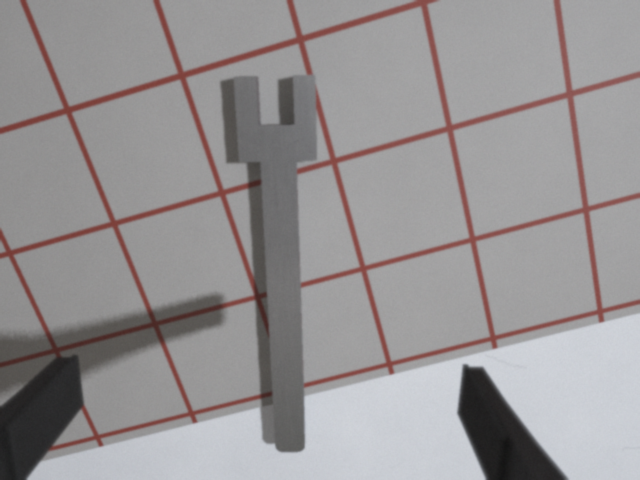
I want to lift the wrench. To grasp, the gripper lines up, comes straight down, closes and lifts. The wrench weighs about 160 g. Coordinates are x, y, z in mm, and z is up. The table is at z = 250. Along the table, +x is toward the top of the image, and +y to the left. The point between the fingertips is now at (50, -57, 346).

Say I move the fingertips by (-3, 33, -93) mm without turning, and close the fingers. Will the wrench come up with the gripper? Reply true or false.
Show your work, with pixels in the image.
Open fingertips: (107, 264) and (320, 269)
Their height above the table: 4 mm
Way in: clear.
The fingers overlap it by 4 mm from their tips.
Width at the pads: 13 mm
Once gripped, the pads press on it head-on.
Weight: about 160 g
Center of mass: (283, 263), 2 mm horizontally from the middle of where it's gripped
The pads can hold that.
Answer: true

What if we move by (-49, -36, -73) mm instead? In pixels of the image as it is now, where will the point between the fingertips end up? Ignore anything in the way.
(379, 390)

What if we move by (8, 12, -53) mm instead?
(250, 276)

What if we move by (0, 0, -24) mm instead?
(279, 337)

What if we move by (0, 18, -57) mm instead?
(235, 293)
